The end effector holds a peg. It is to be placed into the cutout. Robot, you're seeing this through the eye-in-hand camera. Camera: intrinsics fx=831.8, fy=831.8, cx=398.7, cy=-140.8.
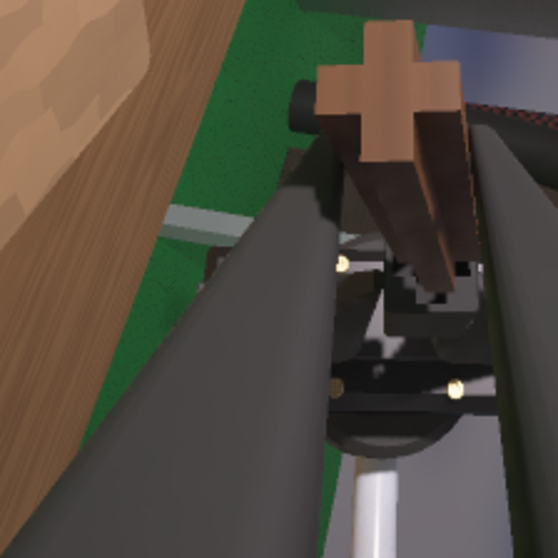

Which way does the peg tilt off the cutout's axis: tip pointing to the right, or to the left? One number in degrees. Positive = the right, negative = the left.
7
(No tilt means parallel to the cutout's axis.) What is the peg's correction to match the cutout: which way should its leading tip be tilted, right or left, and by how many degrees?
Left, 7 degrees
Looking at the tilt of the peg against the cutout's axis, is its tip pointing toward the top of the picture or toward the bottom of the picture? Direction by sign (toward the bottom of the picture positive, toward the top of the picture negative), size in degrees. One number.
0
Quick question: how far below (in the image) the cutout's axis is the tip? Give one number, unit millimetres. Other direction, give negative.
1.6
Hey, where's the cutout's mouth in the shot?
[431, 260]
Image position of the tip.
[439, 246]
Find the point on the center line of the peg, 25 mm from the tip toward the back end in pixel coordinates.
[428, 212]
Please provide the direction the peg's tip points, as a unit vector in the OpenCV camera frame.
[0.11, 0.58, 0.81]
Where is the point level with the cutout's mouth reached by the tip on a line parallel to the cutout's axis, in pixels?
[433, 269]
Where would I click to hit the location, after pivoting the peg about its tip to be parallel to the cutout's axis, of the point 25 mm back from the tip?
[447, 211]
